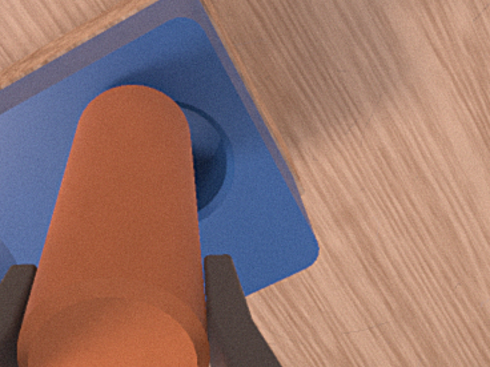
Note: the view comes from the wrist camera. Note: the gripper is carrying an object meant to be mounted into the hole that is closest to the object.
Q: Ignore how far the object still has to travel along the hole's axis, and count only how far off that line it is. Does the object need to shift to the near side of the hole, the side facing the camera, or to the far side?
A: far
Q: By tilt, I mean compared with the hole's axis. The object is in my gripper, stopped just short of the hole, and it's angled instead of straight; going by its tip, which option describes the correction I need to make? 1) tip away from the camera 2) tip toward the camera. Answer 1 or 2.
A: 1
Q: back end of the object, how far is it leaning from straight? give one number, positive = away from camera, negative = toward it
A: +3.4°
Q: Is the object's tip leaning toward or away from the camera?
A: It's leaning toward the camera.
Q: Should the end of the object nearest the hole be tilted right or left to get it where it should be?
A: right
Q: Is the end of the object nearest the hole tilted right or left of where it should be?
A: left
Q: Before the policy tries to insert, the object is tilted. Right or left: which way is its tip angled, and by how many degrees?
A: Left, 1.9 degrees
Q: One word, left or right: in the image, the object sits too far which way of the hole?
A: left
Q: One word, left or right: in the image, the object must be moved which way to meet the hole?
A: right
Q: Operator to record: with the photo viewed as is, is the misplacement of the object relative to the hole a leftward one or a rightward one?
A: Leftward
